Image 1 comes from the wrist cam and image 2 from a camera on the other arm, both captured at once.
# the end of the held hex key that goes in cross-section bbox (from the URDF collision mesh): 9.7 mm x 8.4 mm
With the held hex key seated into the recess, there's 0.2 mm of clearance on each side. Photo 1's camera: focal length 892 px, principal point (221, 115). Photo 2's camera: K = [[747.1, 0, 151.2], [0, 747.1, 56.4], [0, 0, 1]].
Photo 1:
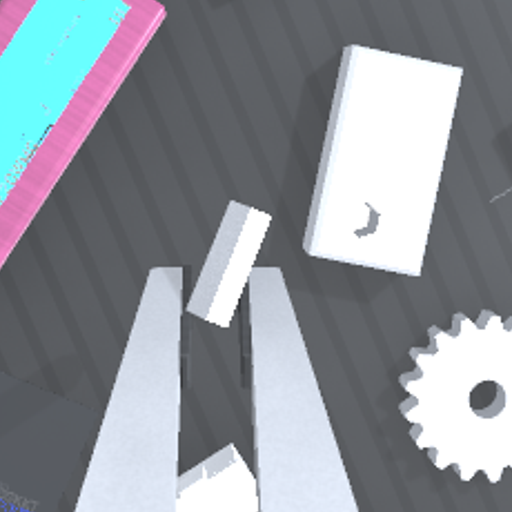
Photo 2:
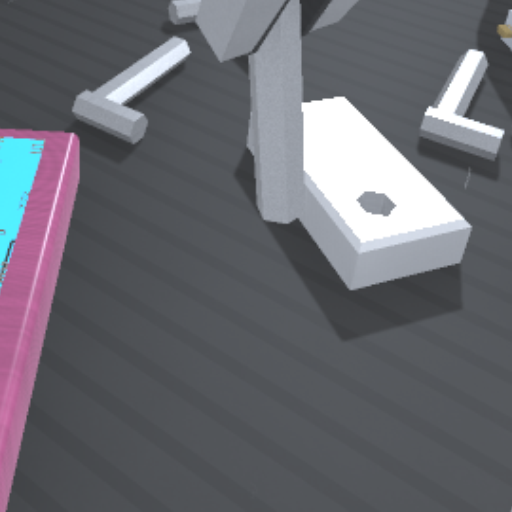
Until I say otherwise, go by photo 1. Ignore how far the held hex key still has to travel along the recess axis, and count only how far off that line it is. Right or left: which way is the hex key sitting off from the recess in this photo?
left
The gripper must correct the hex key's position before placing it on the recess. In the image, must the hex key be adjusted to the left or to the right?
To the right
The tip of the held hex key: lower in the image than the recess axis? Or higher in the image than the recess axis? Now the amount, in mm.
11.3 mm lower
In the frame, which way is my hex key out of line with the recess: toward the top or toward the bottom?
bottom
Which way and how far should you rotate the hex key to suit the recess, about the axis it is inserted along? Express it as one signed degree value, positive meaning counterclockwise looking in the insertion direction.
+10.9°
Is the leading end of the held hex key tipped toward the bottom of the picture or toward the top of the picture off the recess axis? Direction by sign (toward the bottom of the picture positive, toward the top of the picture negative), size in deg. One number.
9.2
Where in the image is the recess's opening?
(363, 220)
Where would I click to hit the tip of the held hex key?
(215, 280)
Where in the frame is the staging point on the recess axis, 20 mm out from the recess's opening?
(381, 231)
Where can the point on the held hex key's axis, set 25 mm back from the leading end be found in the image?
(216, 286)
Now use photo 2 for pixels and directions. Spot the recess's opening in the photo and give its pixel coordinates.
(376, 203)
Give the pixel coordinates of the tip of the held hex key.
(281, 211)
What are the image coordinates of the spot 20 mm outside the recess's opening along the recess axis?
(391, 138)
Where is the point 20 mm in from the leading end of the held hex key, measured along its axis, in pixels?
(277, 122)
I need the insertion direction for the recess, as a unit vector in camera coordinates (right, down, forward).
[-0.03, 0.87, 0.50]
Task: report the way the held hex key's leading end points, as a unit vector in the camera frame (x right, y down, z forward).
[0.10, 0.91, 0.40]
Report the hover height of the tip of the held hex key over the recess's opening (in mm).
24.0
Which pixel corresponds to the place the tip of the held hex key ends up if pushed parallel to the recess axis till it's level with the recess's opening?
(268, 297)
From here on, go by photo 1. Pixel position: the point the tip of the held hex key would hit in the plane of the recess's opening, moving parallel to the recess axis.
(210, 262)
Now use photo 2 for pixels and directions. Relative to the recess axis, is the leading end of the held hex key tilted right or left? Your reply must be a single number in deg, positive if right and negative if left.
9.3
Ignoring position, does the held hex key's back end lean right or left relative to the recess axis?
Left
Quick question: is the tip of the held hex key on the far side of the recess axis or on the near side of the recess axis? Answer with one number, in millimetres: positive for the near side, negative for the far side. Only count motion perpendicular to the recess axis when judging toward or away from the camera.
39.5
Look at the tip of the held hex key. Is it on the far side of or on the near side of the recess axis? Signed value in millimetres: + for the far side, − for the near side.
-39.5
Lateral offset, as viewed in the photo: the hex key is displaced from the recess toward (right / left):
Left
